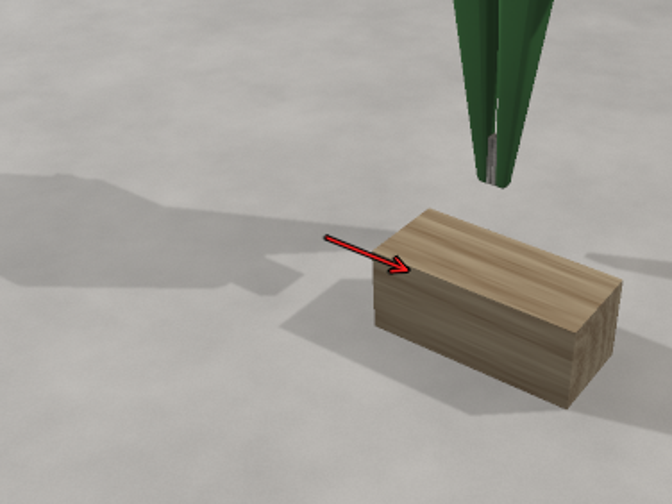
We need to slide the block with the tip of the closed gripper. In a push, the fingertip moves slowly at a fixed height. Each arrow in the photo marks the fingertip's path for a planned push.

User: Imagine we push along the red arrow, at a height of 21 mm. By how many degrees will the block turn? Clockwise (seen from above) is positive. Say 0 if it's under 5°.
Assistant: 0
